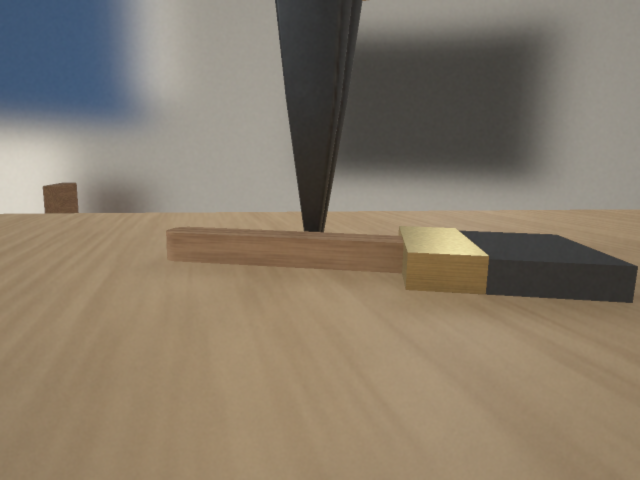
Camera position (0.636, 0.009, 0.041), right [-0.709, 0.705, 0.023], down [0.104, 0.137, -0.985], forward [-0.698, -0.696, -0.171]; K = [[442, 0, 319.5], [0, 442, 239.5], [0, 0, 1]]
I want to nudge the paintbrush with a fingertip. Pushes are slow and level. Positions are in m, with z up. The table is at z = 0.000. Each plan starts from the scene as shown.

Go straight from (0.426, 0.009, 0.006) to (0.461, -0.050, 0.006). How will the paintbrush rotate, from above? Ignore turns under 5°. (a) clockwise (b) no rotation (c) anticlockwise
b

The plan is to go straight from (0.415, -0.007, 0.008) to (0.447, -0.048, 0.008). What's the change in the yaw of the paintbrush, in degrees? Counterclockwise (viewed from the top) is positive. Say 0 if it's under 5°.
0

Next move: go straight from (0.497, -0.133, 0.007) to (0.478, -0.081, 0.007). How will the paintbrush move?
It slides along with almost no turn.

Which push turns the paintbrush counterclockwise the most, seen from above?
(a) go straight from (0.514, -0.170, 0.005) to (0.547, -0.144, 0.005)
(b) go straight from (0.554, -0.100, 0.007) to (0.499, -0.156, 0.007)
(a)
